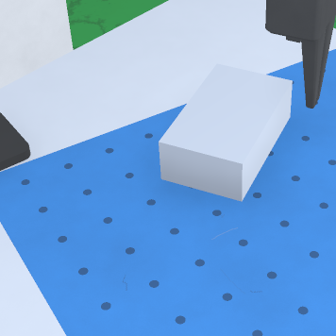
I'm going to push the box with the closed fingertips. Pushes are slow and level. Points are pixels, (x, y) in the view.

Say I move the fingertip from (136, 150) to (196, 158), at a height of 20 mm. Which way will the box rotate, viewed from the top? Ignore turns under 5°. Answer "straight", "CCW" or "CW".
CCW
